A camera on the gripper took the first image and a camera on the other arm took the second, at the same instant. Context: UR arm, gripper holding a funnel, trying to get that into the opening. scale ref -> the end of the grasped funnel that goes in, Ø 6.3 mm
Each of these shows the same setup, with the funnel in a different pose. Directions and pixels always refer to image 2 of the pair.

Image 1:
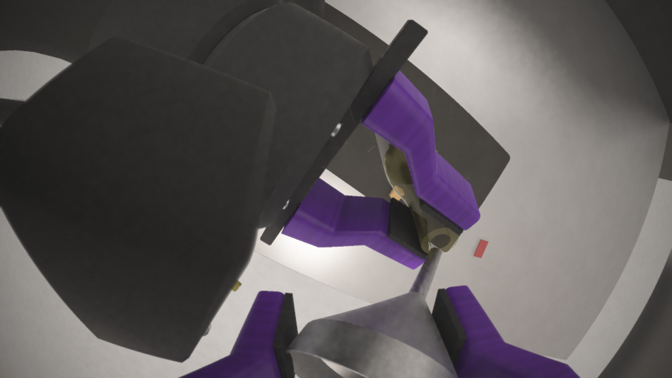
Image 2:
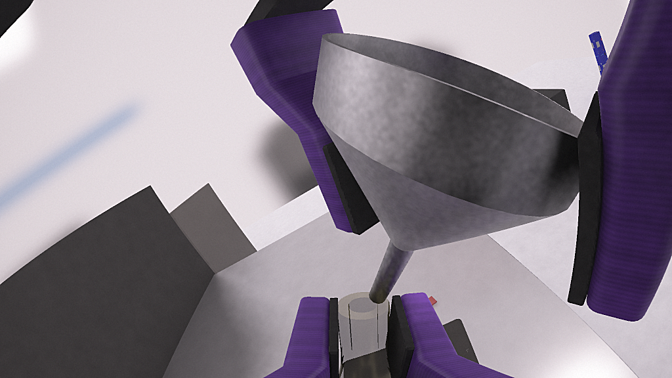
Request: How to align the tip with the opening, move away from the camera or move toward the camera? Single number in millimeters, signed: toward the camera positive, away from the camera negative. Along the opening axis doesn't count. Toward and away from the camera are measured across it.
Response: 1.7

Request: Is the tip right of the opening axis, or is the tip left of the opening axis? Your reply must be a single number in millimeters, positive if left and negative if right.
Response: -4.2

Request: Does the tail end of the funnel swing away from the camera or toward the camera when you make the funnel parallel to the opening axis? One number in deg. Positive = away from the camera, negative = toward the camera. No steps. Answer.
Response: 27

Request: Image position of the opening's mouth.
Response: (362, 304)

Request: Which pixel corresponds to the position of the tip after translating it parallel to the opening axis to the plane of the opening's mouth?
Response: (377, 301)

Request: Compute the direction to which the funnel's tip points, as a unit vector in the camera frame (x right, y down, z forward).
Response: [-0.16, 0.80, 0.58]

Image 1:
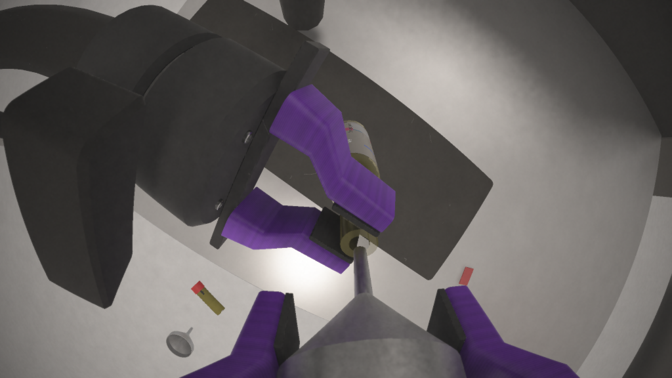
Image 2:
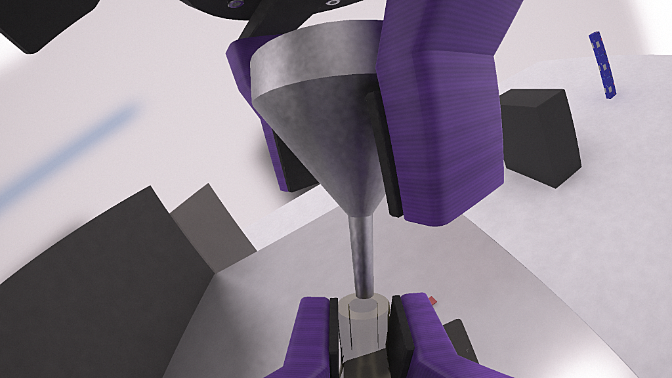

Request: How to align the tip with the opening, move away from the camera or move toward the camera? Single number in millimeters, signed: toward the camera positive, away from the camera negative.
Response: 0.5

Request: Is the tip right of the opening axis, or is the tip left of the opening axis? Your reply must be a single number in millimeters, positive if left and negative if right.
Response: -0.6

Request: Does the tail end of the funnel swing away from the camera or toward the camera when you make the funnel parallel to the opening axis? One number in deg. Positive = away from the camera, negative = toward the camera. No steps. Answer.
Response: 0

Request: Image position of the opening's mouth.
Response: (362, 304)

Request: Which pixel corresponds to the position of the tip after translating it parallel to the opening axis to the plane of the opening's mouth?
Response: (365, 303)

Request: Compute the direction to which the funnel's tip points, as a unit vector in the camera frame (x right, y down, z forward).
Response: [0.08, 0.99, 0.14]

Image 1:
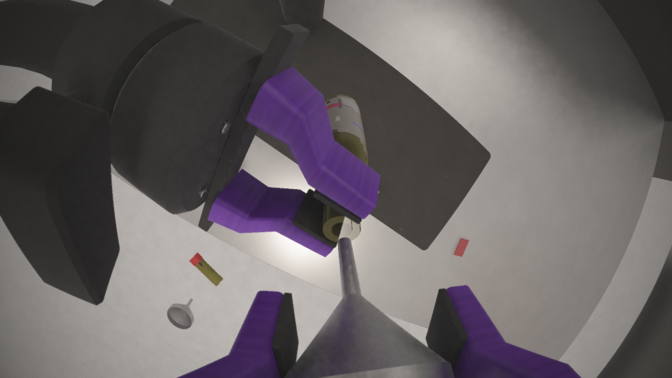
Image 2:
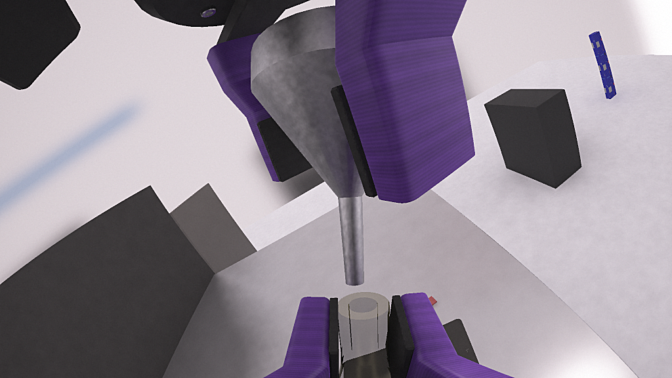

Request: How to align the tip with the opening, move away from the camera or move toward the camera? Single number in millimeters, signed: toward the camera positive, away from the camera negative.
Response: -0.3

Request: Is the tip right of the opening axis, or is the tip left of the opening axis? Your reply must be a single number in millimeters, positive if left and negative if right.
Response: 1.9

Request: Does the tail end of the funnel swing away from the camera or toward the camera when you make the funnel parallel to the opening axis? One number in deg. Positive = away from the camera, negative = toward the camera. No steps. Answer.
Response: -7

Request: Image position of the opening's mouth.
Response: (362, 304)

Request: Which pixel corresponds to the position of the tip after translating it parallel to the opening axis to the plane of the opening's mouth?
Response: (356, 305)

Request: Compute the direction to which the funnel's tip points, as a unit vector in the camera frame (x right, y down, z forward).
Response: [0.06, 1.00, 0.02]

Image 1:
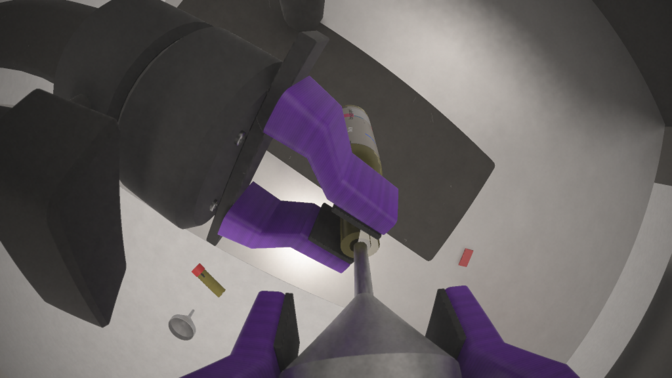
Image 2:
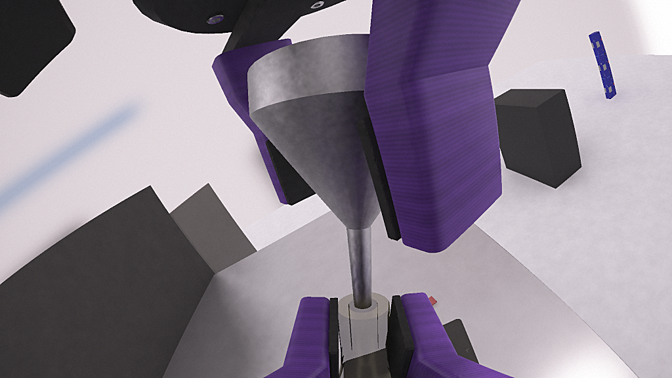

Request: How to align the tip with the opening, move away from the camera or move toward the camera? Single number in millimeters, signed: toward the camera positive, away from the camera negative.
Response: 0.0

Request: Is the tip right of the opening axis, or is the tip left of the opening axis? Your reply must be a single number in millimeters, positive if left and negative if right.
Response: 0.0

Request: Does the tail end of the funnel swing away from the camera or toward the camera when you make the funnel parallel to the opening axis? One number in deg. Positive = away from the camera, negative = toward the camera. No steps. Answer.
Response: 0

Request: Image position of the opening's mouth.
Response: (362, 304)

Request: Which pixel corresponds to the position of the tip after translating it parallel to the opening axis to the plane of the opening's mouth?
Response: (362, 304)

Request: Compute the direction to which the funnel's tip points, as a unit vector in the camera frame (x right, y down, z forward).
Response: [0.08, 0.99, 0.14]

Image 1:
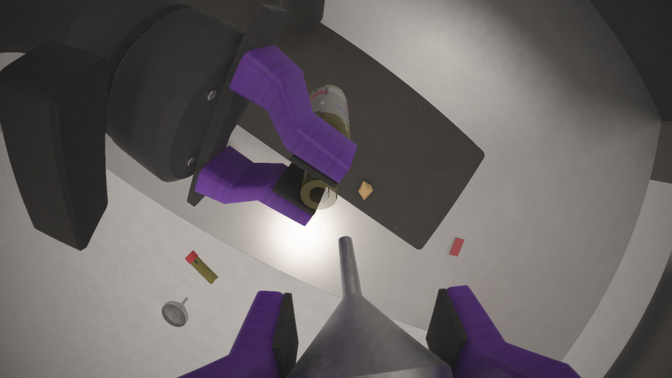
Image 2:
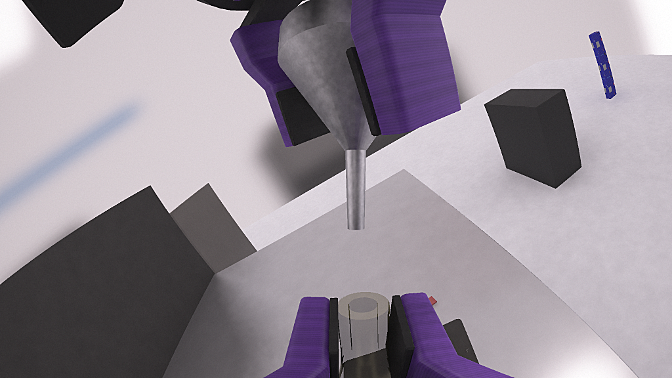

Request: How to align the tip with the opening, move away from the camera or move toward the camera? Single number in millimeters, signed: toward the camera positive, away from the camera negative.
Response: 12.0

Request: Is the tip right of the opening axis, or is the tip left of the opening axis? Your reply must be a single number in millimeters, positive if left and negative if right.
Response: 0.8

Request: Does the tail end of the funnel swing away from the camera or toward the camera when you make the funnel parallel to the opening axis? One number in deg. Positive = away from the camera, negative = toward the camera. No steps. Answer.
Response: -9

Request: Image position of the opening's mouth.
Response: (362, 304)

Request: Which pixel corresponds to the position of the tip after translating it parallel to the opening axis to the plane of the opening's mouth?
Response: (359, 285)

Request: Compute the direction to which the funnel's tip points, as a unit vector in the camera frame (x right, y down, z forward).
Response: [0.01, 1.00, 0.00]
